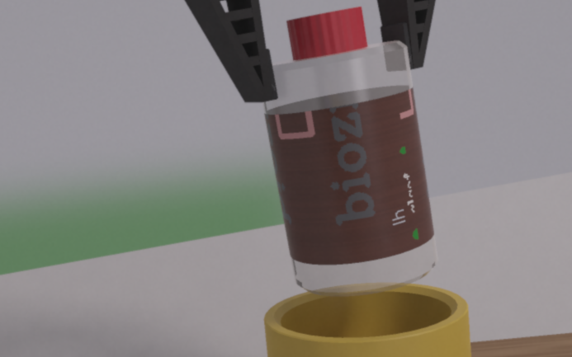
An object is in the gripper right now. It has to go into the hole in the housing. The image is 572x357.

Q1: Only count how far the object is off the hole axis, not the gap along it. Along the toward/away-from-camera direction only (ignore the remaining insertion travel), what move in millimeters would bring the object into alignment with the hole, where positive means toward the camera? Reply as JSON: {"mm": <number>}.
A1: {"mm": -3}
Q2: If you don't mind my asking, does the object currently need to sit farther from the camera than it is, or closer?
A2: farther
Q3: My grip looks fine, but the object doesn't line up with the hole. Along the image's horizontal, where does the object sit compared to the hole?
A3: To the right of it.
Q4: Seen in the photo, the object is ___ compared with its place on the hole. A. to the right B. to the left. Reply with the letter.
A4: A
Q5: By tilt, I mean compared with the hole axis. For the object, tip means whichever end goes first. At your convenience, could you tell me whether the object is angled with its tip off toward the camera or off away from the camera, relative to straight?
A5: Away
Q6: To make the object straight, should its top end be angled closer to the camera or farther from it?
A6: It should be angled farther from the camera.
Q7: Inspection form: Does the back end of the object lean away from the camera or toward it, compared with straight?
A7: The back end leans 3° toward the camera.
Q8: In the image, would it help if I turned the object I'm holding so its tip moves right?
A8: No
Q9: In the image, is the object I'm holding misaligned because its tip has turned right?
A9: Yes
